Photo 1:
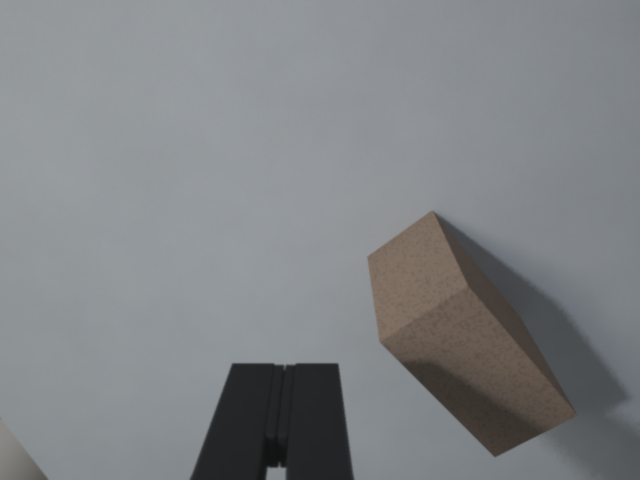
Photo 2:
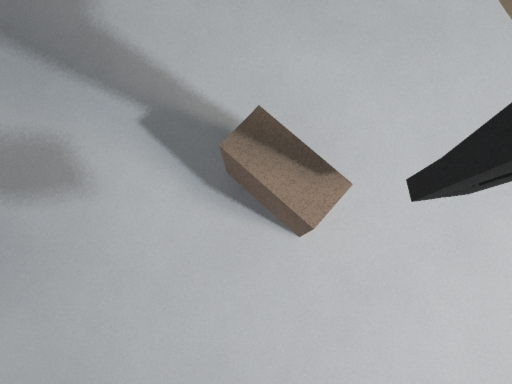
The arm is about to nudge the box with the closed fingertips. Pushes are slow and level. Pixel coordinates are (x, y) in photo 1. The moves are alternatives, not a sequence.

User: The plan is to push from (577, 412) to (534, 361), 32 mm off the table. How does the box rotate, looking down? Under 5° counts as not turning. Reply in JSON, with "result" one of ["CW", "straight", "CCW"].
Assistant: {"result": "CCW"}

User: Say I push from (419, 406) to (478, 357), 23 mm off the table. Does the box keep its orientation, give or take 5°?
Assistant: No

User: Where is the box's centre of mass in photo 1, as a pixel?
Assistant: (462, 328)
